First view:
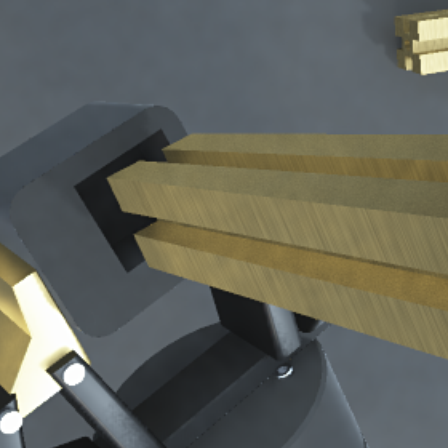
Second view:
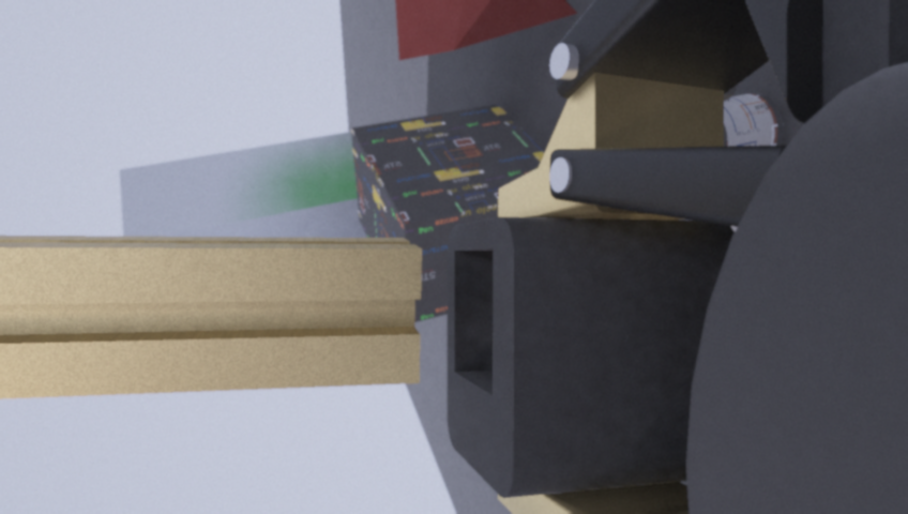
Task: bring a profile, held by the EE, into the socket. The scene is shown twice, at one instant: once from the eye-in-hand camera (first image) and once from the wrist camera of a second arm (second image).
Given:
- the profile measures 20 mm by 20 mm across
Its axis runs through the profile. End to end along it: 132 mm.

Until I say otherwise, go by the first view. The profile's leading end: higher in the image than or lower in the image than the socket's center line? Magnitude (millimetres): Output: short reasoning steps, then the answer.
Tip at (171, 199), socket at (144, 200)
Gap along the axis ≈ 10.2 mm
Pushed straight in, it lands at (151, 194)
Its miss has a component of 7.8 px toward the top of the picture
Scale that way ≈ 4.8 px/mm
Offset = 7.8 / 4.8 = 1.6 mm
=> 1.6 mm higher

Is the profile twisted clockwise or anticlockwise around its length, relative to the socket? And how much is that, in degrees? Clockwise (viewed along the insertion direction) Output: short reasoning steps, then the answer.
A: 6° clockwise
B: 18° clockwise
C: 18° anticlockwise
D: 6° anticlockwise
Across its tip, its midline runs from (150, 154) to (191, 242)
Matched to the socket, that would run from (146, 157) to (195, 239)
So it's rolled about 6° clockwise
=> A

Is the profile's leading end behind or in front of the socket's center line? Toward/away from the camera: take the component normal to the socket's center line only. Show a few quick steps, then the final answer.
The first view: tip at (171, 199), socket at (144, 200)
The second view: tip at (410, 305), socket at (471, 316)
Let g be the gap along the axis, d the offset away from the first view's camera, and s the offset downward in the first view
s ≈ -1.6 mm
In the first view it looks 5.0 mm out along the axis: 0.39 g + 0.92 d + 0.01 s = 5.0
In the second view it looks 9.8 mm out along the axis: 0.96 g - 0.23 d - 0.17 s = 9.8
Solving: g = 10.2 mm, d = 1.1 mm
=> behind

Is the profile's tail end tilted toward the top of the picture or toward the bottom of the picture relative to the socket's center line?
up

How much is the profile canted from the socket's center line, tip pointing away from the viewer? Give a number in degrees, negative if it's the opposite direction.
2

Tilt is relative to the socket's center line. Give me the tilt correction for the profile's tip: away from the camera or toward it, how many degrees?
Toward the camera, 2°
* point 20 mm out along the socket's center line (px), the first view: (184, 211)
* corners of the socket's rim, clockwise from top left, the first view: (73, 186), (161, 128), (209, 213), (127, 273)
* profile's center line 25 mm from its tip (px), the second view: (249, 307)
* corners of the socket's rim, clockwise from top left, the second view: (454, 250), (493, 248), (492, 395), (454, 372)
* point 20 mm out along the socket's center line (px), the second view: (349, 318)
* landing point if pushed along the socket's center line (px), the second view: (471, 304)
